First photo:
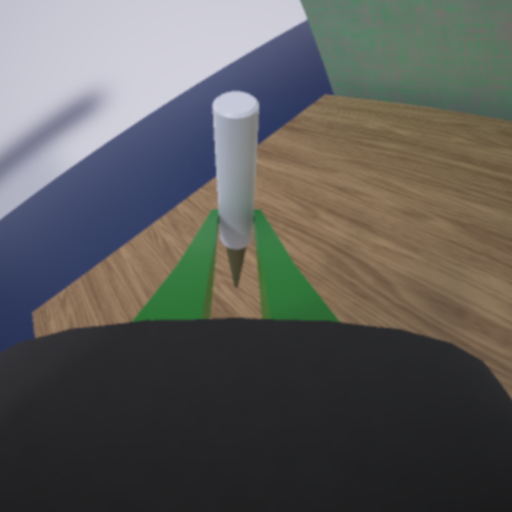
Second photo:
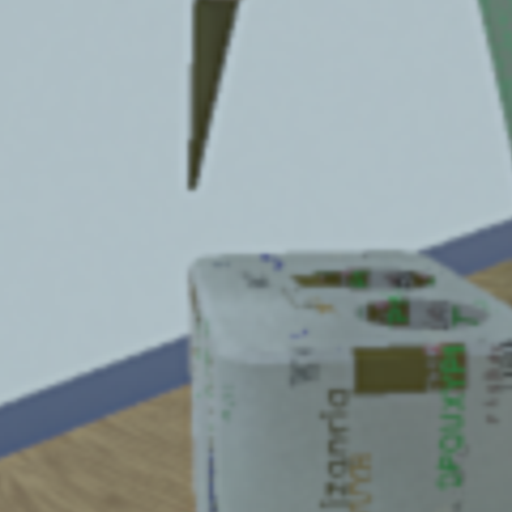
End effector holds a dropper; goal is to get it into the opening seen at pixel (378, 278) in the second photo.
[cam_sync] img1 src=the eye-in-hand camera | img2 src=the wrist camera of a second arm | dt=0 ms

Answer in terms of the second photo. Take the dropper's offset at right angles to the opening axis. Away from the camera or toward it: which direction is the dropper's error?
Away from the camera.

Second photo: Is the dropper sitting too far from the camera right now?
Yes

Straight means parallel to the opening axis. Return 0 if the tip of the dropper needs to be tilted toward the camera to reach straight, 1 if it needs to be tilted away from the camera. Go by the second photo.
0

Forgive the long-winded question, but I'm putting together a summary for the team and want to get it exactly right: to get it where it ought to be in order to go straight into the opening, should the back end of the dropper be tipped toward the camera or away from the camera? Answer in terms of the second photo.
Away

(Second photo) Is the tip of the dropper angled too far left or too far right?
Too far left

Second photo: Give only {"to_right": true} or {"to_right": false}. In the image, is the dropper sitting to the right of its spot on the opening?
{"to_right": false}

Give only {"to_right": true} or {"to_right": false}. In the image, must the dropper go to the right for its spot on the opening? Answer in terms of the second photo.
{"to_right": true}
